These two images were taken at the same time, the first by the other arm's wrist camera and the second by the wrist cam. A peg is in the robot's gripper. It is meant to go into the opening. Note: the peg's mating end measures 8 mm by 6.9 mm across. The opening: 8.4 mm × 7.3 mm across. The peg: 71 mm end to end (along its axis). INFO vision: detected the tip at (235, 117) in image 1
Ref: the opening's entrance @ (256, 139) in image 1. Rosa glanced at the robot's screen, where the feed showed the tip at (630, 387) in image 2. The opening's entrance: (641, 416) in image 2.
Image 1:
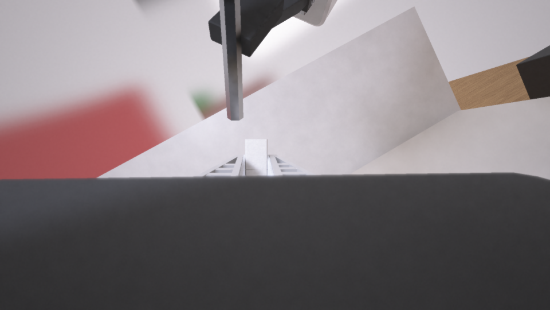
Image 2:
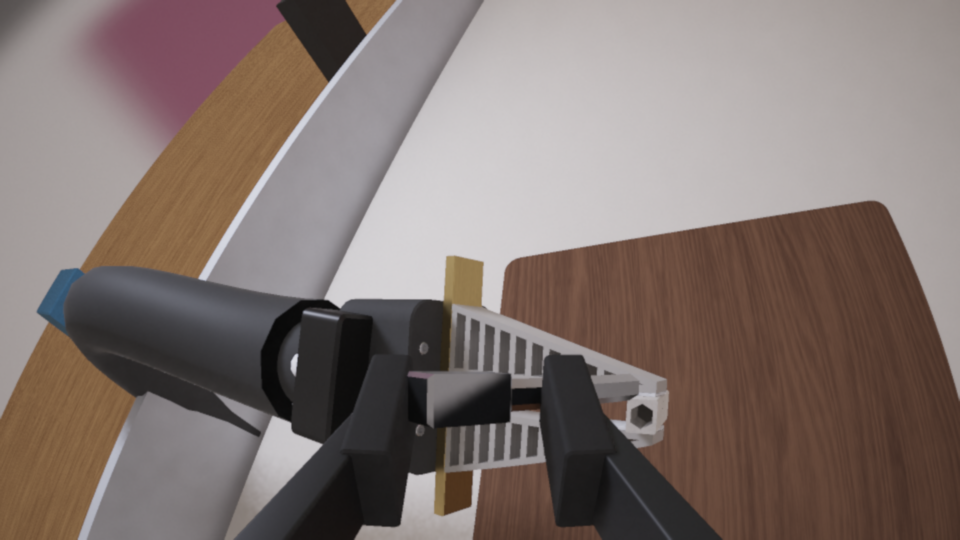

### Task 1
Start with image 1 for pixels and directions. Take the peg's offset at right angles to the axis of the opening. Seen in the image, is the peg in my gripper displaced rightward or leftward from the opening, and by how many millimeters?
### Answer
Leftward, 10.4 mm
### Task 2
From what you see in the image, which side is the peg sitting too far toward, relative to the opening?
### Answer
The left
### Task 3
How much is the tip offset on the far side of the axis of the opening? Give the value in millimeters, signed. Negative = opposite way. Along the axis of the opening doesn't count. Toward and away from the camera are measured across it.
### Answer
-2.1
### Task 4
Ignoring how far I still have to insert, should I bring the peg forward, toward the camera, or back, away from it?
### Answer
I should bring it back.
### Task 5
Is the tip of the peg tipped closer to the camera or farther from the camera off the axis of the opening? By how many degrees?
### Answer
Farther, 28°
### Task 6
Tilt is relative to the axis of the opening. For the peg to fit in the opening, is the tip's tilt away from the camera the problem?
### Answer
Yes
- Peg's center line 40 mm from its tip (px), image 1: (230, 24)
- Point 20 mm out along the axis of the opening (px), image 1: (256, 100)
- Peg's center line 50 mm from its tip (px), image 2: (495, 396)
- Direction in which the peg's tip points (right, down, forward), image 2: [0.82, 0.10, 0.56]
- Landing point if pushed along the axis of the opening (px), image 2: (636, 384)
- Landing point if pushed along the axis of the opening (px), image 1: (235, 139)
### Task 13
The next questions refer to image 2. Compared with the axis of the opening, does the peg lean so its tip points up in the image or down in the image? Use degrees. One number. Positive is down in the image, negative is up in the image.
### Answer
1
